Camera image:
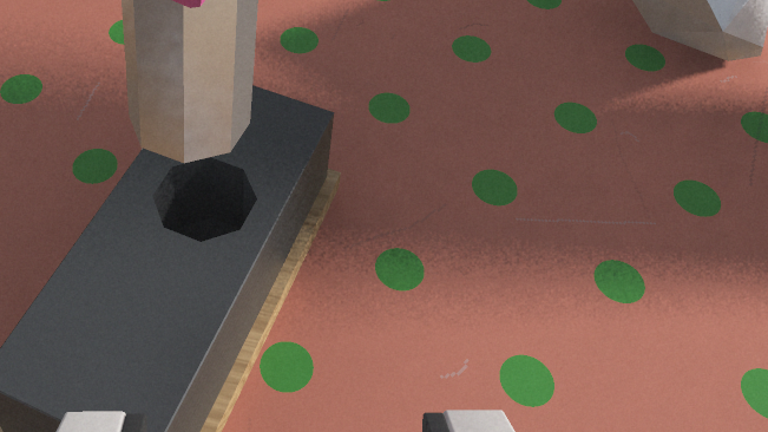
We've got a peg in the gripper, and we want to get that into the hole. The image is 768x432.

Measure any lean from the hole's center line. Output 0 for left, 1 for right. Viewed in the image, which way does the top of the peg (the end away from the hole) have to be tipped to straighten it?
0
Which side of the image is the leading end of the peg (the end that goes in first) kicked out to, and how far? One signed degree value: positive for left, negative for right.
3°
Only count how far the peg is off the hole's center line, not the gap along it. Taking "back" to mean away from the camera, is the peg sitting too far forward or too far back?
too far forward
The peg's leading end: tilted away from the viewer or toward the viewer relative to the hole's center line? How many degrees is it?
toward, 5°
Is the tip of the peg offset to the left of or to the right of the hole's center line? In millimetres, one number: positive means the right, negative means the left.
-1.9
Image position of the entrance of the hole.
(204, 197)
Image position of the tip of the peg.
(189, 119)
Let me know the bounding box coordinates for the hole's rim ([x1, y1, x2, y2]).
[154, 158, 254, 239]
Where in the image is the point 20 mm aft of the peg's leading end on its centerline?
(189, 22)
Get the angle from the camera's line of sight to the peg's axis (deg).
46°
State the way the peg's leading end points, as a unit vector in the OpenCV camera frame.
[-0.06, 0.75, 0.66]
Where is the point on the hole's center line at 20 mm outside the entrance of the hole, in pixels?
(201, 138)
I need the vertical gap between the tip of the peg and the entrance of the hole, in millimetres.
46.1 mm
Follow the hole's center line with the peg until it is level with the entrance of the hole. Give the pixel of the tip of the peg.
(200, 267)
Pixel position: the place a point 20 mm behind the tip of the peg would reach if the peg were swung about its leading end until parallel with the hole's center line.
(183, 29)
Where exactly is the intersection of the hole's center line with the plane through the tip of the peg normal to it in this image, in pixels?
(196, 45)
